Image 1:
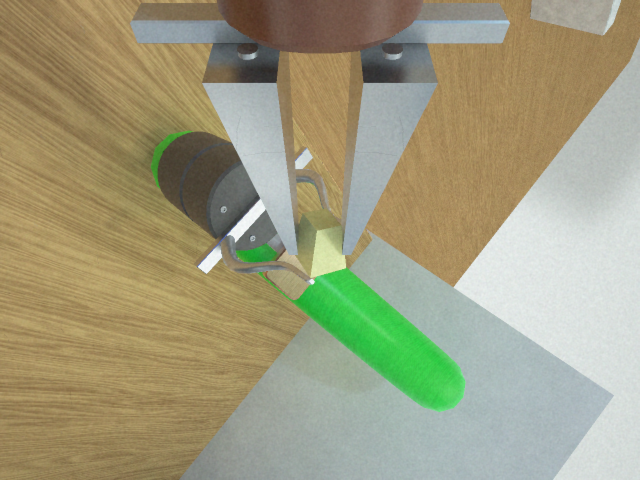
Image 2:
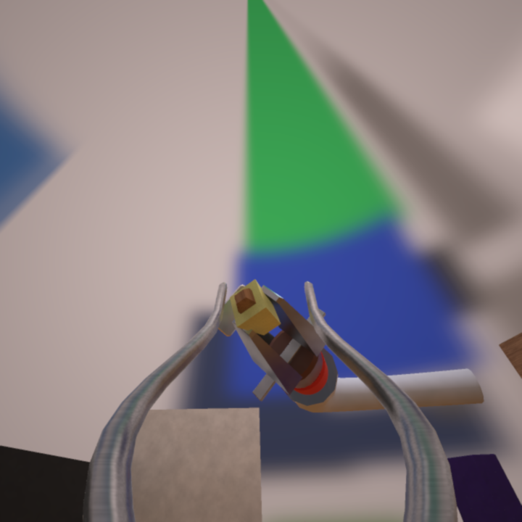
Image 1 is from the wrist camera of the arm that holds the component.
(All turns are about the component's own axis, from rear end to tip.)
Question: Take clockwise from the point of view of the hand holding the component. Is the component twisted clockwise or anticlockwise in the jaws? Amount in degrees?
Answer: 27° anticlockwise

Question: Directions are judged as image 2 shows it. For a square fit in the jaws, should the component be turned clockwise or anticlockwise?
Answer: anticlockwise

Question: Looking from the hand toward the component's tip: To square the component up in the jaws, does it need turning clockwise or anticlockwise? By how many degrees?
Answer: 27° clockwise

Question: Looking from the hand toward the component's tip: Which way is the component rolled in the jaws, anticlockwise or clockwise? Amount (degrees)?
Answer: 27° anticlockwise

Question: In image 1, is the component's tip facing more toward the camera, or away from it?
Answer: away
